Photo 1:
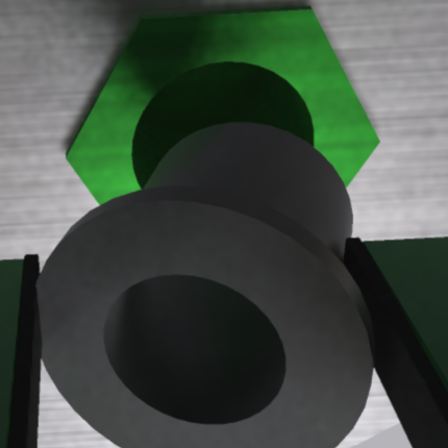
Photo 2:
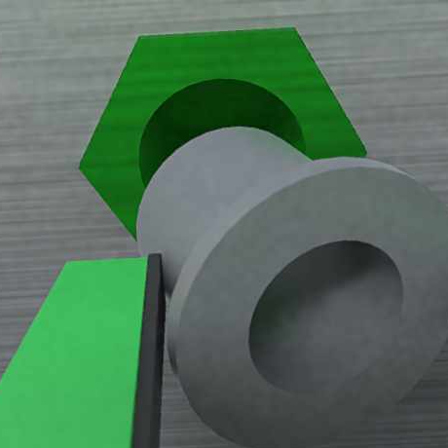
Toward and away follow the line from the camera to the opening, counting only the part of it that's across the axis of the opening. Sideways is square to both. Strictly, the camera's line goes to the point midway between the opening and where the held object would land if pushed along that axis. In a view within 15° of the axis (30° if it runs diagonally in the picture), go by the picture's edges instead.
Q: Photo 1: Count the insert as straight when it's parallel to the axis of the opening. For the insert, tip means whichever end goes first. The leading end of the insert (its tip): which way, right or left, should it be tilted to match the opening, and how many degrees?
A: Left, 20°
